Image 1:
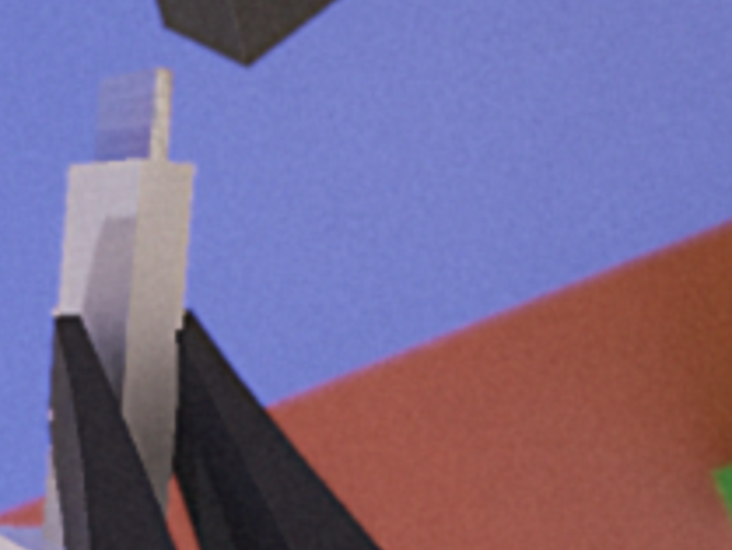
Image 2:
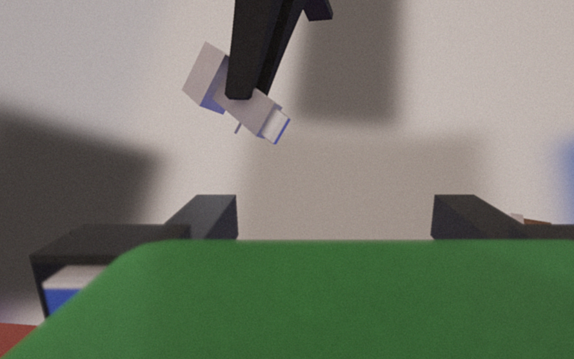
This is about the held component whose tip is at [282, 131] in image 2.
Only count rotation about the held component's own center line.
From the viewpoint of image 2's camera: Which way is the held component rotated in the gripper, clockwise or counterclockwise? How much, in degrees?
13° counterclockwise
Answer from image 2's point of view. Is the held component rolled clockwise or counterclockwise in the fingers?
counterclockwise
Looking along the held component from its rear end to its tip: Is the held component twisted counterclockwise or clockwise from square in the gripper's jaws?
clockwise
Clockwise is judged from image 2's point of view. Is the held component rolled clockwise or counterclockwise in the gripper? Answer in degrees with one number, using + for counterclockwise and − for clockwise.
13
